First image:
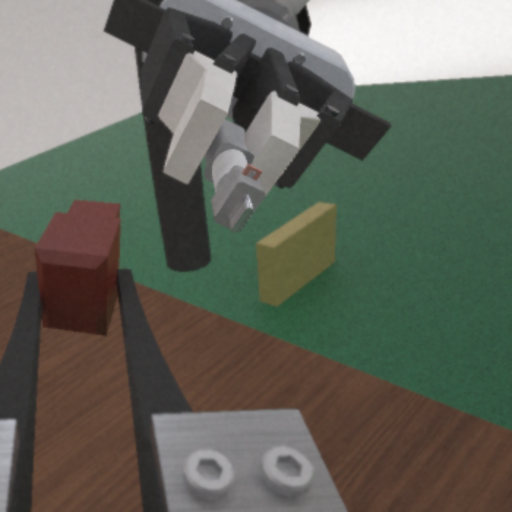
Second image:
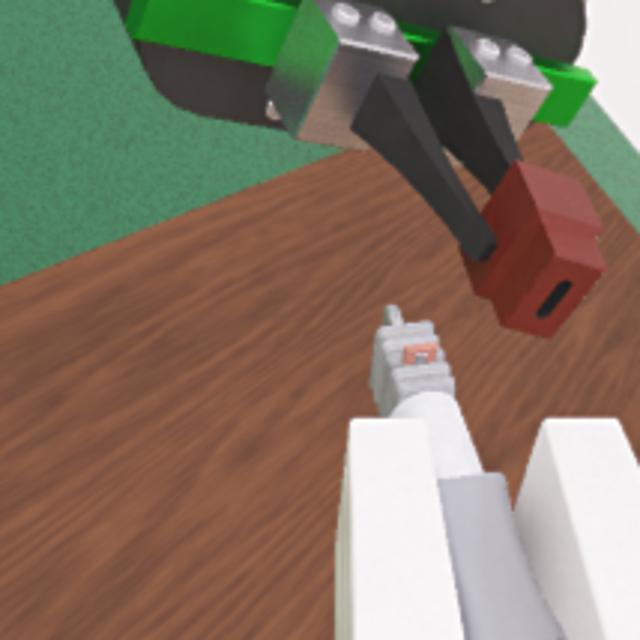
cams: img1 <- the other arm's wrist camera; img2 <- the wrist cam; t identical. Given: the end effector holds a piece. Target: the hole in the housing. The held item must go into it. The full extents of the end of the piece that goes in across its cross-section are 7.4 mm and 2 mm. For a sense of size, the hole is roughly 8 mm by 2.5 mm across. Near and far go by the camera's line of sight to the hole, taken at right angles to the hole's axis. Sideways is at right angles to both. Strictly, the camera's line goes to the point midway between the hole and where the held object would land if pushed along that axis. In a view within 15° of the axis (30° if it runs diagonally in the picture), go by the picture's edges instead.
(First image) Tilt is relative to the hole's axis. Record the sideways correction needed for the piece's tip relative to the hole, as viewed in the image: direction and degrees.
Left, 5°
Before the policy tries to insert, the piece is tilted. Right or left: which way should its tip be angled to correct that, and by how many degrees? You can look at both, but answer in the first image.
Left, 5 degrees
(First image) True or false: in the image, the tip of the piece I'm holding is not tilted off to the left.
True
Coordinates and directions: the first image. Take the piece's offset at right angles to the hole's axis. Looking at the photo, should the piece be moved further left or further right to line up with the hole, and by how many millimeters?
Further left, 31.3 mm
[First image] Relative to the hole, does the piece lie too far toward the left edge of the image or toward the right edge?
It lies too far toward the right edge.
